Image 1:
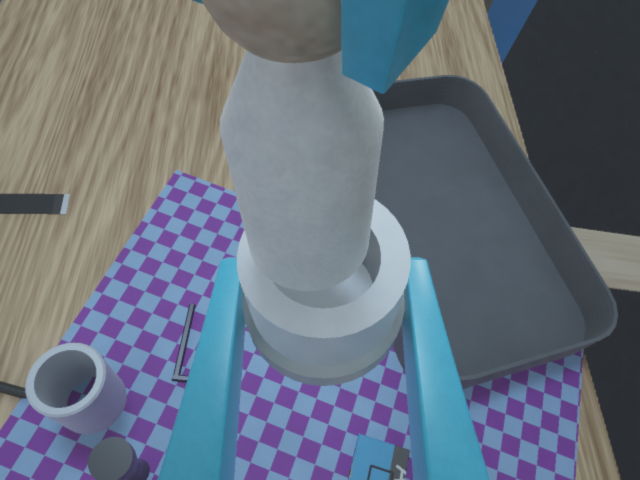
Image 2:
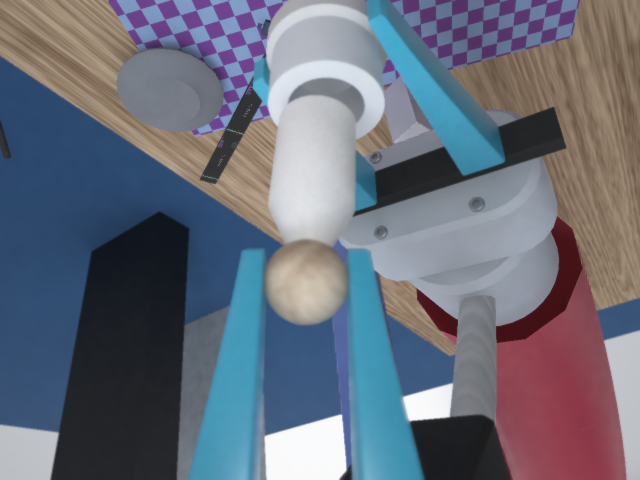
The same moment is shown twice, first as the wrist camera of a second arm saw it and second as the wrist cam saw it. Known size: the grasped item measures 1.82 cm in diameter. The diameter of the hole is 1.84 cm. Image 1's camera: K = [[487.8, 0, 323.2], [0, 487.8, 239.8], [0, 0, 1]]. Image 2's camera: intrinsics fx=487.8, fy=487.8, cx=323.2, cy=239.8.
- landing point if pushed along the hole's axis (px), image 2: [317, 110]
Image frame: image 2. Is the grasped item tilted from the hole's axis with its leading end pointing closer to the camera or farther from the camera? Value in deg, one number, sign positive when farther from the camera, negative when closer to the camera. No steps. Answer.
2
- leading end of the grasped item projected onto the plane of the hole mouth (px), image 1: [309, 252]
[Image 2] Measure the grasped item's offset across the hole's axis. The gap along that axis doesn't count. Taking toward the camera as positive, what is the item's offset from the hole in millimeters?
-1.0 mm
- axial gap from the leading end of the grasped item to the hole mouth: 4.3 mm
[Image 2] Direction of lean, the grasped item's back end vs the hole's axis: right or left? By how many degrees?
2° left
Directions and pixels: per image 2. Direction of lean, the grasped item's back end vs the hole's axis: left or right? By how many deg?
2° left
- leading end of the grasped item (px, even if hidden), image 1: [309, 239]
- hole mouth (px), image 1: [323, 254]
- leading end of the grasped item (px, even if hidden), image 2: [317, 123]
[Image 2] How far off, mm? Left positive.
2.0 mm
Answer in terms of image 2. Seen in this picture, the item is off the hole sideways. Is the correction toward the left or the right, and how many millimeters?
Toward the right, 2.0 mm
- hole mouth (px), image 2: [326, 107]
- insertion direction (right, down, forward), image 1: [0.00, 0.50, 0.87]
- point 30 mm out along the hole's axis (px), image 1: [323, 121]
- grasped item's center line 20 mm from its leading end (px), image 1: [303, 146]
